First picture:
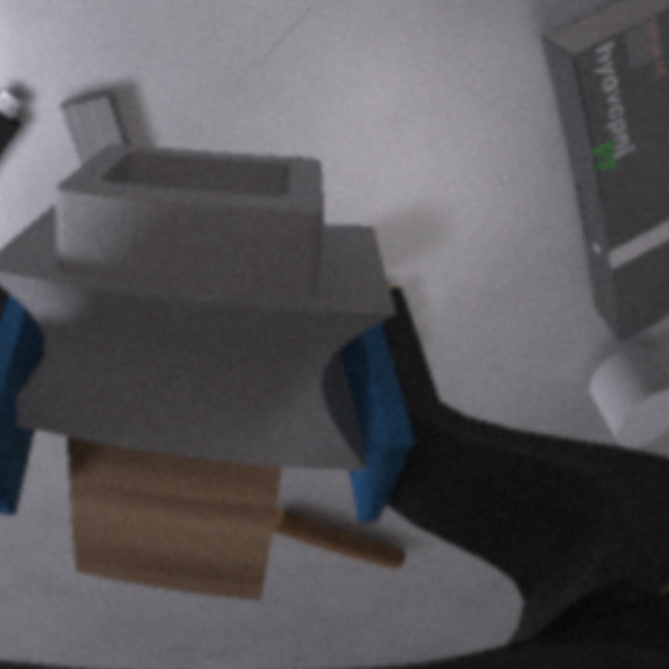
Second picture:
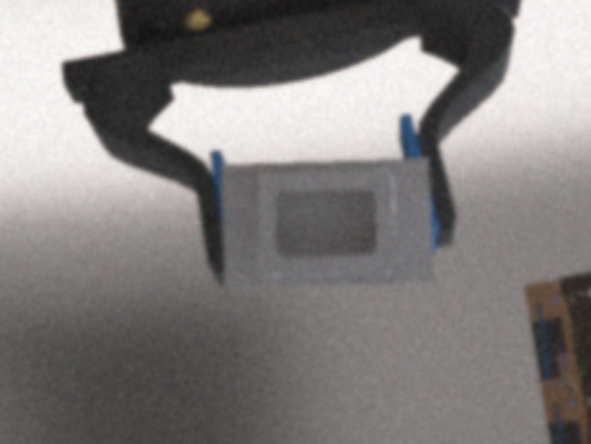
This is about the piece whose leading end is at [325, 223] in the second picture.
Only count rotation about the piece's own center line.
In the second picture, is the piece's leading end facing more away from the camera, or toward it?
Toward

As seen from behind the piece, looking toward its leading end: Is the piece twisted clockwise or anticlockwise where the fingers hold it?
Anticlockwise
